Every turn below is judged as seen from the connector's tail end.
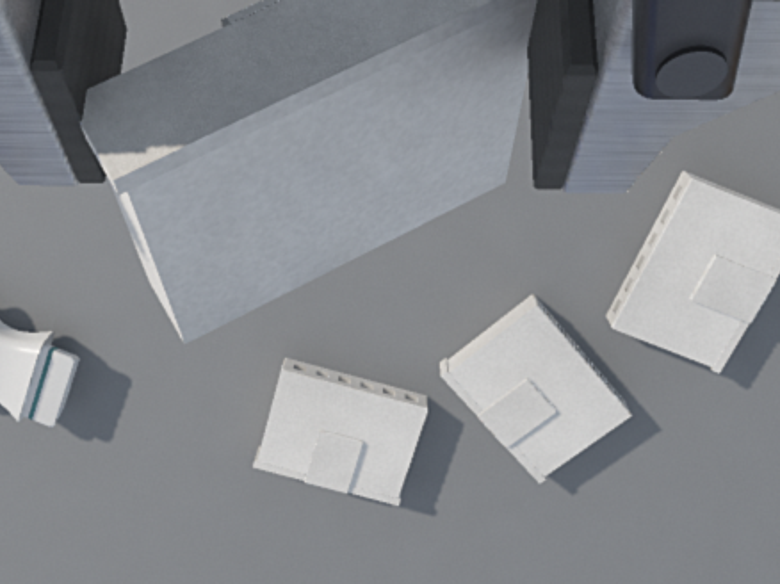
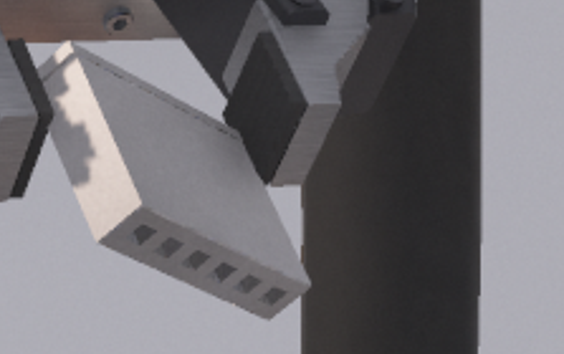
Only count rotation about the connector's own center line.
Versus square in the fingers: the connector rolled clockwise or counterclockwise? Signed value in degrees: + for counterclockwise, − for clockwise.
31
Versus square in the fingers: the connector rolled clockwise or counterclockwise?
counterclockwise
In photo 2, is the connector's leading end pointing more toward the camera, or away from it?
toward
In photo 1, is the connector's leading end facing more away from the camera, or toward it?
away
